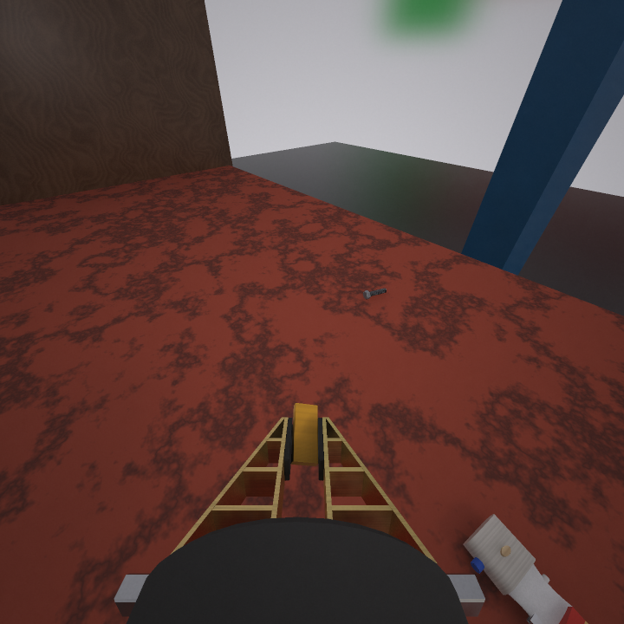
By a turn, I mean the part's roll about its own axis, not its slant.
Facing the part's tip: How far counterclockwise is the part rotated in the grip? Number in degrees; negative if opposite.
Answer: 15.0

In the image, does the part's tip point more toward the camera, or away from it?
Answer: away
